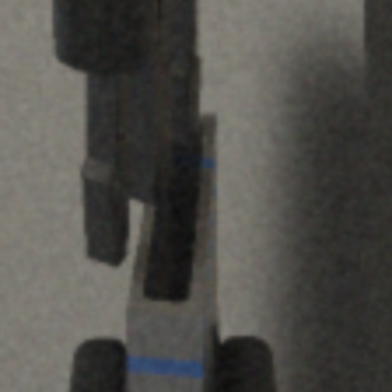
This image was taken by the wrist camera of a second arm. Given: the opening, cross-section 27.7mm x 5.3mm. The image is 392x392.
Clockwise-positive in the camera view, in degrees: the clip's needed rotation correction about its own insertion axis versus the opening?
-18°

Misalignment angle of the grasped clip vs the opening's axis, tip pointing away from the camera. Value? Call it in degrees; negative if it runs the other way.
-4

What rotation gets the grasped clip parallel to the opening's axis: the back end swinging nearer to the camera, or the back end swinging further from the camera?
Nearer
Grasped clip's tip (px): [147, 190]
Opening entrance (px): [177, 198]
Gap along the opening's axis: 1.1 mm
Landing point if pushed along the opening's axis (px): [147, 198]
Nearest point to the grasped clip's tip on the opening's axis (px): [177, 190]
